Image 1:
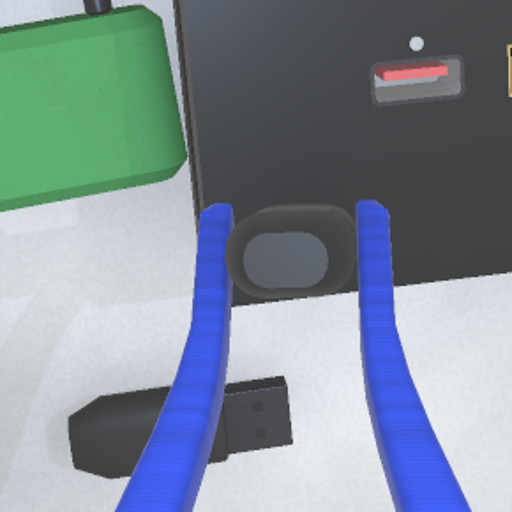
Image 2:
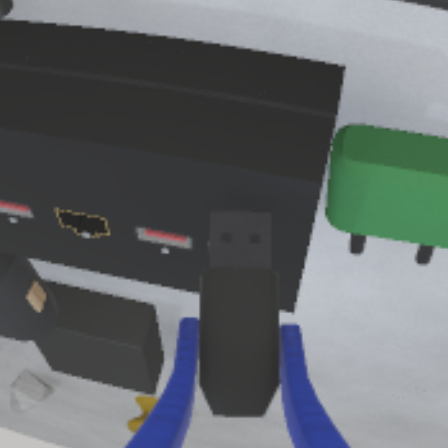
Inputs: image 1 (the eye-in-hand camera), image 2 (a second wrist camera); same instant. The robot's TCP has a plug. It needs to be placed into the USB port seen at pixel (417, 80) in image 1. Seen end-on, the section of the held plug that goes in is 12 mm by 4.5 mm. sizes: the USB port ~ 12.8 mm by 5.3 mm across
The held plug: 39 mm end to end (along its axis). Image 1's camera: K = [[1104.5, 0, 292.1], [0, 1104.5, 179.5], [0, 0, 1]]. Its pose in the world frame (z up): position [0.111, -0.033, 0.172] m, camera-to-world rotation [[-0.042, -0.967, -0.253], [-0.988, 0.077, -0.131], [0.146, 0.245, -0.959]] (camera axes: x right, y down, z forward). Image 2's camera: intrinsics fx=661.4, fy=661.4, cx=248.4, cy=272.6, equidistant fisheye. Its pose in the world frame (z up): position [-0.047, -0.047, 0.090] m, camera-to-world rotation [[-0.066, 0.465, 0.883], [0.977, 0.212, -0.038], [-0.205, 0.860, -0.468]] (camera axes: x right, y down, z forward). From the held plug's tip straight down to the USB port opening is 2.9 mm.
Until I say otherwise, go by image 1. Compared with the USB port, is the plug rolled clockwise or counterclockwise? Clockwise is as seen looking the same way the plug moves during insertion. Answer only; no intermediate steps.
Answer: clockwise
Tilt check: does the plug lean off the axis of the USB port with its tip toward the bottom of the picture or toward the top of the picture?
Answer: down
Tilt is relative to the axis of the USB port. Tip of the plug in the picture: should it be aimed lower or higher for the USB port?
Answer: higher
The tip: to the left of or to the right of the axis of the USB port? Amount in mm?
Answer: left, 16.5 mm
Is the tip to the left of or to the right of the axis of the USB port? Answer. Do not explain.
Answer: left
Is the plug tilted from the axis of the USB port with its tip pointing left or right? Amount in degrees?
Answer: right, 13 degrees
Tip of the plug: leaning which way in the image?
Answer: Right
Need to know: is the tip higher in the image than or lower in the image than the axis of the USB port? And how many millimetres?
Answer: lower, 21.7 mm
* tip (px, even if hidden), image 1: [308, 233]
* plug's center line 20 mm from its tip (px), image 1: [298, 245]
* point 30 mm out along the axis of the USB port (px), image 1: [481, 120]
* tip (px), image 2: [240, 214]
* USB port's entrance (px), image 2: [163, 238]
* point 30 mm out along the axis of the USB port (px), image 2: [126, 357]
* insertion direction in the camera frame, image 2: [0.20, -0.86, 0.47]
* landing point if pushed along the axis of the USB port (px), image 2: [243, 202]
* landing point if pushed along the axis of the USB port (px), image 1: [305, 228]
